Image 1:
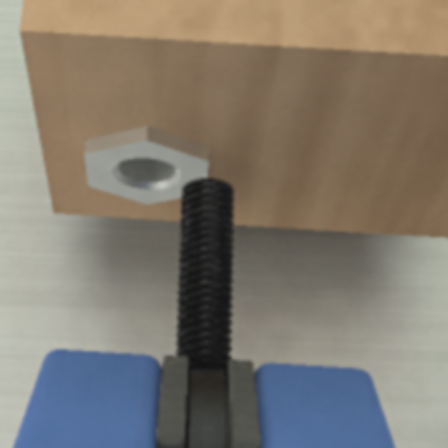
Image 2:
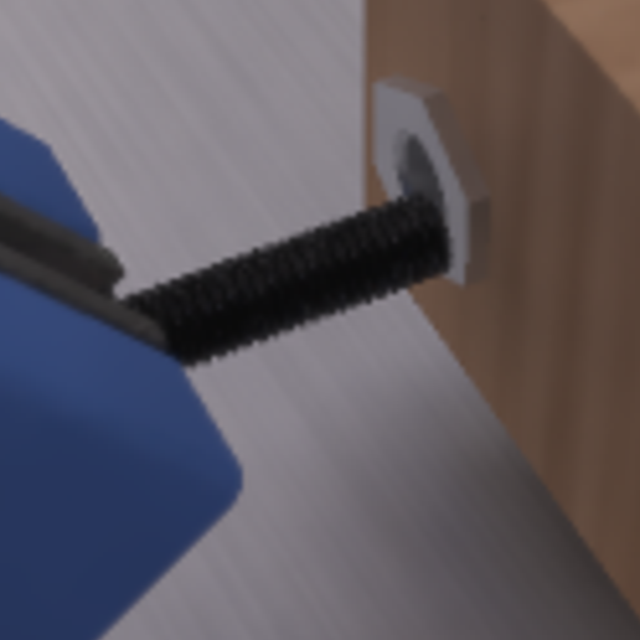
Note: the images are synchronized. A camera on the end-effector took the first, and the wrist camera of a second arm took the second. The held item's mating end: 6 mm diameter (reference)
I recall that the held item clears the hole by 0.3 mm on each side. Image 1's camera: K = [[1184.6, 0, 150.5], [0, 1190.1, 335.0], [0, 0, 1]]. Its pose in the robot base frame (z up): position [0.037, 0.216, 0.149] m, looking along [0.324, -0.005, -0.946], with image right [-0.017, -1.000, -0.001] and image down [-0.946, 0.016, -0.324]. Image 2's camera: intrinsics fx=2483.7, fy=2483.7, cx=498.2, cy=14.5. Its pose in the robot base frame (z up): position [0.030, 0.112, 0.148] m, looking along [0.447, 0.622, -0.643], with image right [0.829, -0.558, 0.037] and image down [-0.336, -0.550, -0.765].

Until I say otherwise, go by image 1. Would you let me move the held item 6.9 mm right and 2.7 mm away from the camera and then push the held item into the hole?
Not yet. That move goes the wrong way. Shift the held item 6.9 mm left and 2.7 mm away from the camera. Then push it straight in.
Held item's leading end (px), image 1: (207, 189)
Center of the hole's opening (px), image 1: (146, 174)
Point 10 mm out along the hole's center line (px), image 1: (140, 256)
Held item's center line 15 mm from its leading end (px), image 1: (204, 317)
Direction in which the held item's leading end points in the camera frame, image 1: [0.04, -0.94, 0.35]
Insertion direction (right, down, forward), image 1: [0.07, -0.94, 0.32]
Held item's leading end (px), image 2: (432, 232)
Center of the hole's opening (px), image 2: (419, 183)
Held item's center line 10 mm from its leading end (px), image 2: (297, 281)
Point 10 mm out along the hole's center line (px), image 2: (288, 229)
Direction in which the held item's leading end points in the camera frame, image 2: [0.86, -0.28, 0.43]
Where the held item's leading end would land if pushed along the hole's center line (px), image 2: (468, 219)
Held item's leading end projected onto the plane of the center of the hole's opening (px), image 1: (209, 167)
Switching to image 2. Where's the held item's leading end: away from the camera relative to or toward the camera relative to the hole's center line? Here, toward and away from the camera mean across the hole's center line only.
Toward
